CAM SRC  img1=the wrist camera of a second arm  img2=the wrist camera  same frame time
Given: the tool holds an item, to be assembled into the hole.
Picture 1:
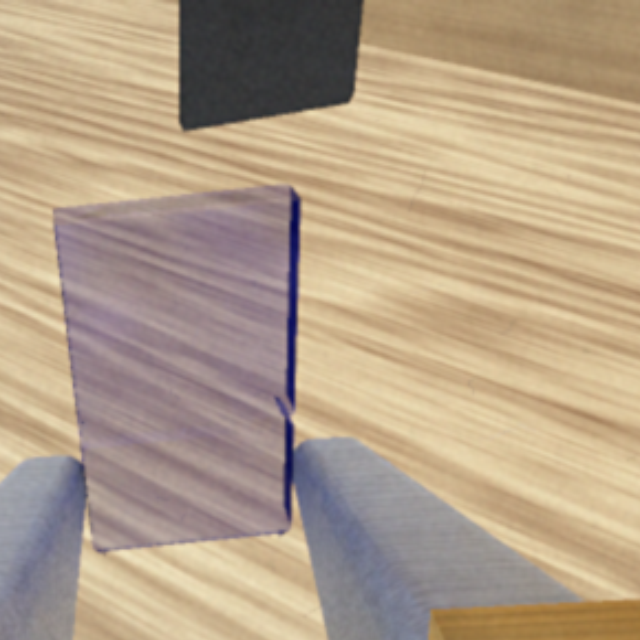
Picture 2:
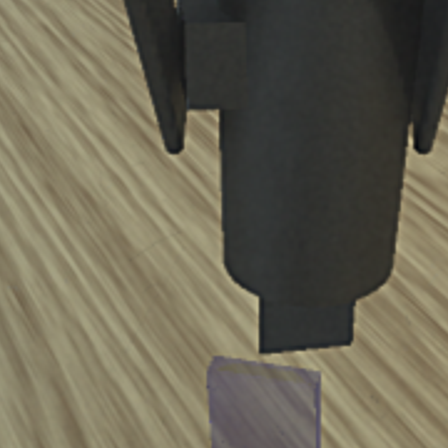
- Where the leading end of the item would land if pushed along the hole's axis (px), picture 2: [305, 373]
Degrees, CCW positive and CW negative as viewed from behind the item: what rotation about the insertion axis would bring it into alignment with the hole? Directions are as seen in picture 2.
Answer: -25.0°
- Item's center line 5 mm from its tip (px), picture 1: [264, 49]
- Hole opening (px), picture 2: [263, 371]
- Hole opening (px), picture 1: [174, 204]
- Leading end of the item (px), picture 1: [261, 115]
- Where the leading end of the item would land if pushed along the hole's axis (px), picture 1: [261, 190]
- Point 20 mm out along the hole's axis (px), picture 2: [259, 282]
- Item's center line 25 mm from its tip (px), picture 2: [309, 230]
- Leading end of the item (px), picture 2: [304, 346]
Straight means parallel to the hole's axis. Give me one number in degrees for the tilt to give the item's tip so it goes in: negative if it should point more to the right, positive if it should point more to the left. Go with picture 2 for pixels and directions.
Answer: -2.6°
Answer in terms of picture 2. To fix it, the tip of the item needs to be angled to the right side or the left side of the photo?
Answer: It needs to be angled to the right side.
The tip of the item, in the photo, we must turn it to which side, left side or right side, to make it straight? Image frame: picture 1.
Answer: right
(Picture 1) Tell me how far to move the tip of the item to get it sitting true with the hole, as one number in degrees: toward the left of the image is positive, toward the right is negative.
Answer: -2.6°
